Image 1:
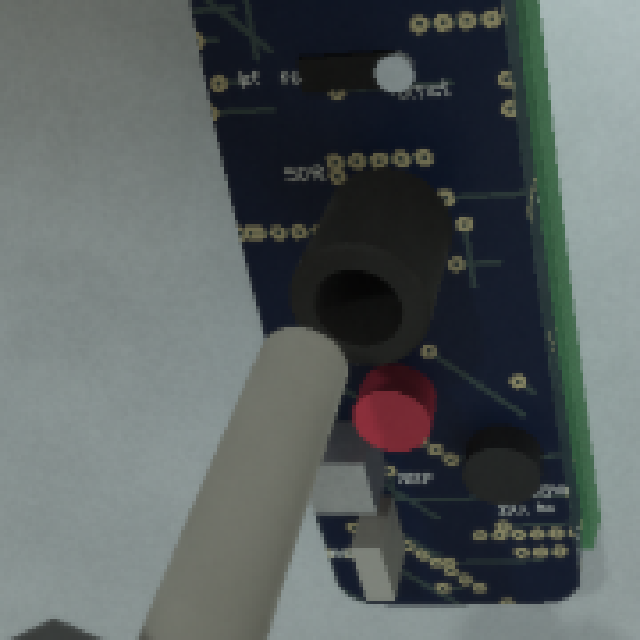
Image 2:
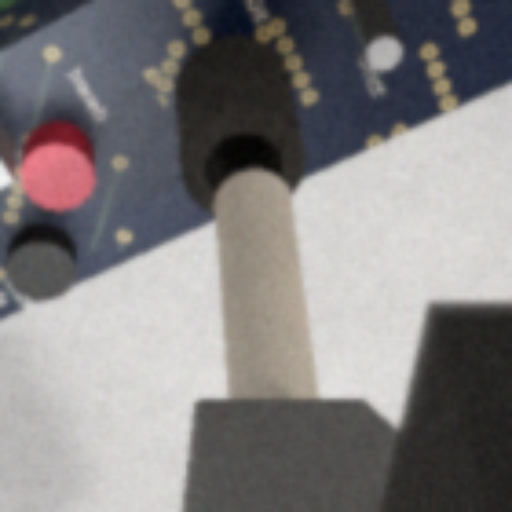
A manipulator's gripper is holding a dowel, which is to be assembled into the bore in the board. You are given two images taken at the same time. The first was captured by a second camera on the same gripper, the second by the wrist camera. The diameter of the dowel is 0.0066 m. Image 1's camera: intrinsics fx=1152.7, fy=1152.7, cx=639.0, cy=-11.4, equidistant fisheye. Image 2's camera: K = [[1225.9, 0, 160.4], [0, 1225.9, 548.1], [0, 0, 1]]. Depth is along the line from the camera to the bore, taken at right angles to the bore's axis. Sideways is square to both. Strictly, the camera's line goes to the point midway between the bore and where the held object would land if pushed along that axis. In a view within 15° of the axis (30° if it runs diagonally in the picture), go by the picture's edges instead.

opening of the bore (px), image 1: (358, 308)
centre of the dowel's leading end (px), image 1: (303, 364)
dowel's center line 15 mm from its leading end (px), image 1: (252, 503)
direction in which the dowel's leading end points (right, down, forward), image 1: [-0.03, -0.30, 0.95]
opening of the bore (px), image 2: (243, 168)
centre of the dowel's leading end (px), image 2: (252, 204)
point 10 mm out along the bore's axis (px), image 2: (252, 231)
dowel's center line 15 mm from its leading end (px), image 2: (264, 315)
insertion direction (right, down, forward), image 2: [-0.03, -0.75, 0.66]
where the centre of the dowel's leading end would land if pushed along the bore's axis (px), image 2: (244, 146)
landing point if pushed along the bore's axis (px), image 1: (331, 297)
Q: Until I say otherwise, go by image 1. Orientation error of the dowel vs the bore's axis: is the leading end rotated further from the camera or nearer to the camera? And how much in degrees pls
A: nearer, 1°
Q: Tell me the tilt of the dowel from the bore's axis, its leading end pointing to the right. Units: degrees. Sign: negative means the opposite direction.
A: -1
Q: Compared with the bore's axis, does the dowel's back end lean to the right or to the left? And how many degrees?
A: right, 1°
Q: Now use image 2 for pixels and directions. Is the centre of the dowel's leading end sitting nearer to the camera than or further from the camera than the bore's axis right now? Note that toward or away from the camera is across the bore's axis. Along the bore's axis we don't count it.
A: nearer
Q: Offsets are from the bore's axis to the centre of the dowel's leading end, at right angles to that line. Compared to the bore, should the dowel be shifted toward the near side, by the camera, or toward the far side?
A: Toward the far side, 2 mm.
